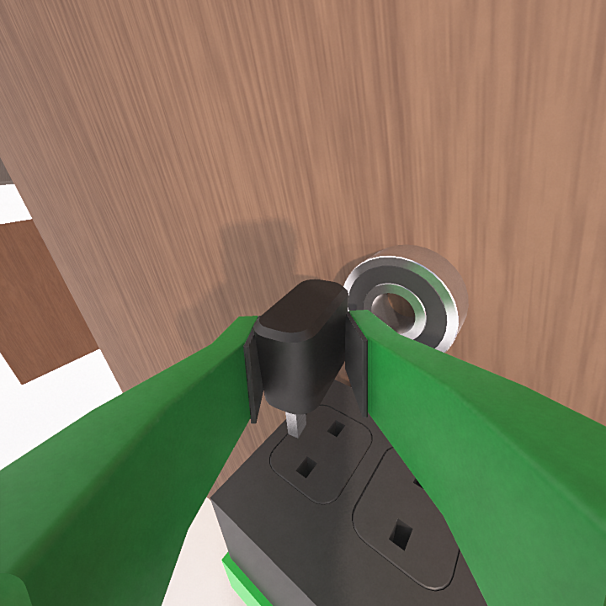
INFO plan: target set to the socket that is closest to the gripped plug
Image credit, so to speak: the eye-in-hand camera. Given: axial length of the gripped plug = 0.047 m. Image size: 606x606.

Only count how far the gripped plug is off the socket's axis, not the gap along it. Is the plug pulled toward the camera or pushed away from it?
pushed

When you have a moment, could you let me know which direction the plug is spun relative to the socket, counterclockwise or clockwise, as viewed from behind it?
Counterclockwise

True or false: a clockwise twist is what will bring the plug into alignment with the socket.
True

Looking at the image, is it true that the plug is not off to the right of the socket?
Yes

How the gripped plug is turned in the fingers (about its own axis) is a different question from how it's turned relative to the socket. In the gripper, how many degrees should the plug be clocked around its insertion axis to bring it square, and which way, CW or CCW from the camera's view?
29° CCW
